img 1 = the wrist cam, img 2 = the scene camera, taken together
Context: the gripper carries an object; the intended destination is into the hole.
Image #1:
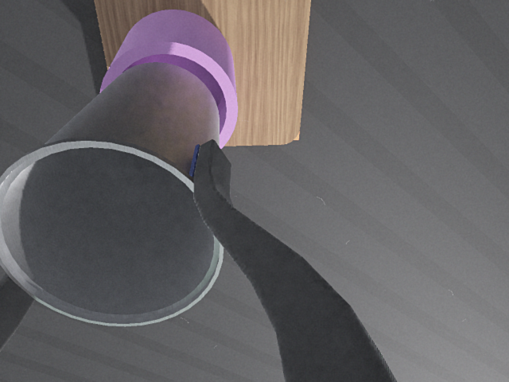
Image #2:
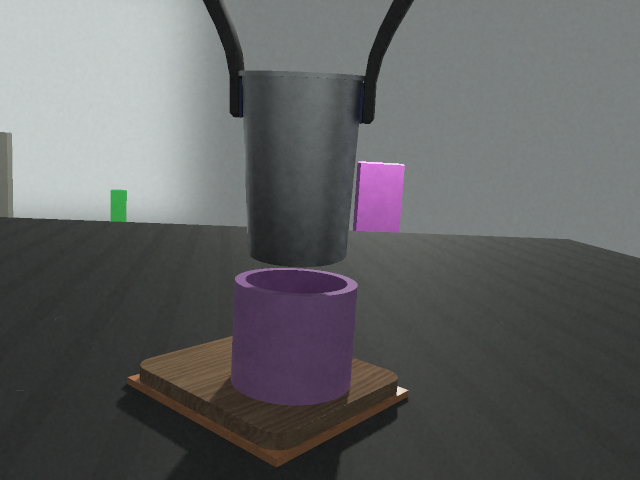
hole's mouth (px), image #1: (170, 110)
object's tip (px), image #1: (162, 120)
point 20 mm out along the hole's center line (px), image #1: (165, 131)
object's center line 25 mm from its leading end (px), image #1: (151, 145)
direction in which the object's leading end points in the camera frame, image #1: [-0.02, -0.52, 0.86]
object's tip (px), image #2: (297, 252)
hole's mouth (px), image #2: (296, 280)
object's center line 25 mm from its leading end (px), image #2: (298, 201)
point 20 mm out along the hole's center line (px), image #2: (298, 240)
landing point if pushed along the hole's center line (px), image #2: (295, 282)
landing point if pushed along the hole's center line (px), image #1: (165, 104)
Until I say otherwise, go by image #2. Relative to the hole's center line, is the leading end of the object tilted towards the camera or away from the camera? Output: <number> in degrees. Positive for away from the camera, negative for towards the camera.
6
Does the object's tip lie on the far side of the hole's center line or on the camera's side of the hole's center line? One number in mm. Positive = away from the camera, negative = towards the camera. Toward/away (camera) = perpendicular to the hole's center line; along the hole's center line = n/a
-3.1
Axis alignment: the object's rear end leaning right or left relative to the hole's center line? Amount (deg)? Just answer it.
1° left
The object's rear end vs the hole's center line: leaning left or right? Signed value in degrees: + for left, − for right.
1
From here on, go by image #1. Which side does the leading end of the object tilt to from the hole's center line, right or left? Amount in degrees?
4° right
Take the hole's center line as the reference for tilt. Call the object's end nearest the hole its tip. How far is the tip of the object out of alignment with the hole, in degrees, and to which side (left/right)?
4 degrees, right
